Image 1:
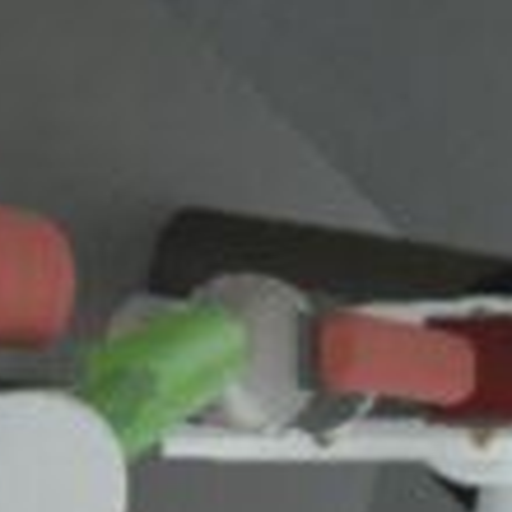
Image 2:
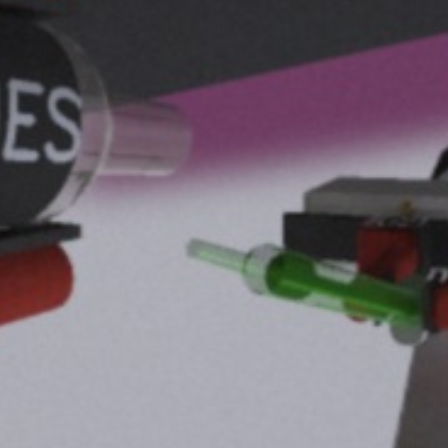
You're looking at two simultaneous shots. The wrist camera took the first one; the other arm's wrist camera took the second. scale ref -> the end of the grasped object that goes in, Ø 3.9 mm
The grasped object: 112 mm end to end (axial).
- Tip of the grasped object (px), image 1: (233, 331)
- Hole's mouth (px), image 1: (143, 337)
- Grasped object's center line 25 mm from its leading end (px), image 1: (193, 353)
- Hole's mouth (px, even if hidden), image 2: (161, 139)
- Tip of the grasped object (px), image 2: (193, 248)
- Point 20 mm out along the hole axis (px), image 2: (220, 144)
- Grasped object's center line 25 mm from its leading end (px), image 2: (273, 271)
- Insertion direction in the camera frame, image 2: [-0.55, -0.08, -0.83]
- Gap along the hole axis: 10.2 mm
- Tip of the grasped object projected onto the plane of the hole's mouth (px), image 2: (160, 252)
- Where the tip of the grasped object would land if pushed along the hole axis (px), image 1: (264, 338)
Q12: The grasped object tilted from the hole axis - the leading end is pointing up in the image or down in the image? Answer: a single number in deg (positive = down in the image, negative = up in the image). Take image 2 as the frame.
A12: -15
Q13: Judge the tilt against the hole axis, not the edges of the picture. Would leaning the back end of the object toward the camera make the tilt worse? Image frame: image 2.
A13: Yes
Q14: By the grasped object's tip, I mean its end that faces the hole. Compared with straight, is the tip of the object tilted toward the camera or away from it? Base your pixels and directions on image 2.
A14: The tip is tilted 10° away from the camera.
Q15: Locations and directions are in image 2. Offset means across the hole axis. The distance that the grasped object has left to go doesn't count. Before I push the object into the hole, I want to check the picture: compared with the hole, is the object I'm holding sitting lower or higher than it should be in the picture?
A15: lower
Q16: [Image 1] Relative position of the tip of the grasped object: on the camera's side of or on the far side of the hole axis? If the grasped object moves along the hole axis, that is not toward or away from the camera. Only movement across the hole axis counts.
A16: Camera's side
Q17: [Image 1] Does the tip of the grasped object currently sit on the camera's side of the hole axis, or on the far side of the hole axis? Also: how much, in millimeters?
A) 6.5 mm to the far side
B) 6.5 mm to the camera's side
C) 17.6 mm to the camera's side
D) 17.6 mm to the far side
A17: C
